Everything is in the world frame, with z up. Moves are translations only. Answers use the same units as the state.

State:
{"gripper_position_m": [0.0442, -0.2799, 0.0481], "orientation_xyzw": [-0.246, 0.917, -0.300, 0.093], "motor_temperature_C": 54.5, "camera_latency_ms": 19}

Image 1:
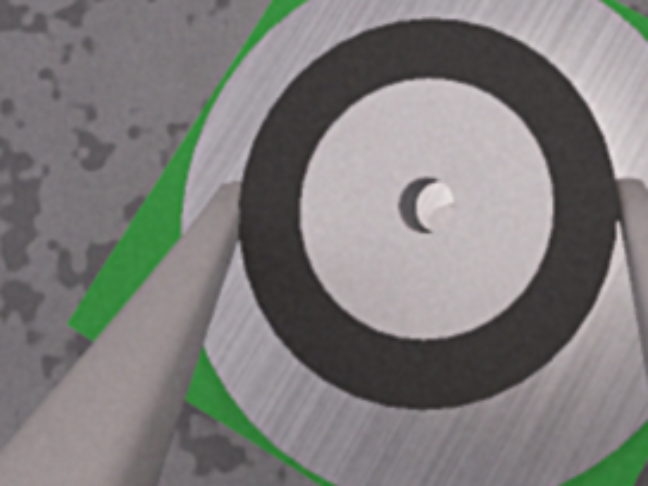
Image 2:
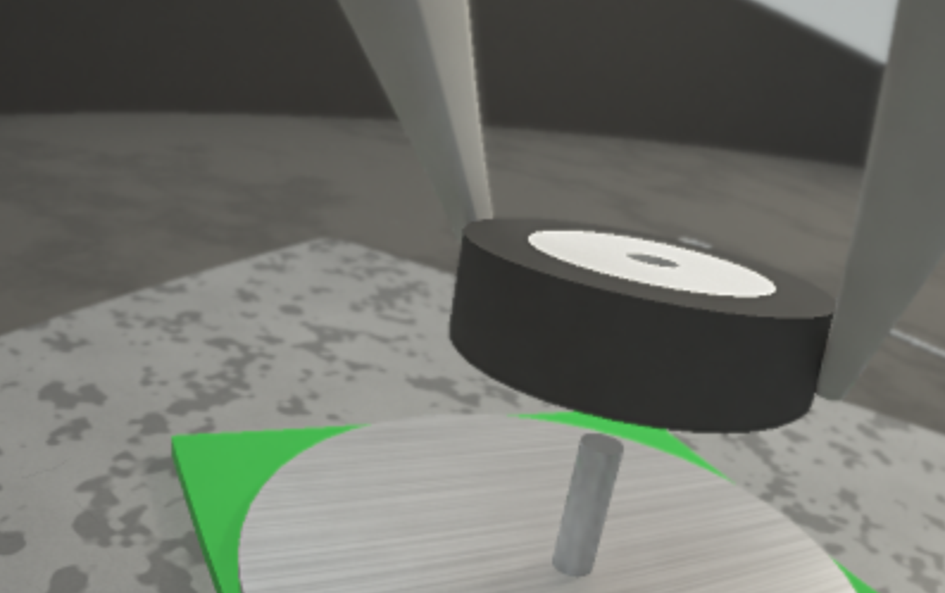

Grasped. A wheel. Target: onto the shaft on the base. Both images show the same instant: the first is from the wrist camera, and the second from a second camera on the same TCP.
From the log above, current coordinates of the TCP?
[0.0442, -0.2799, 0.0481]
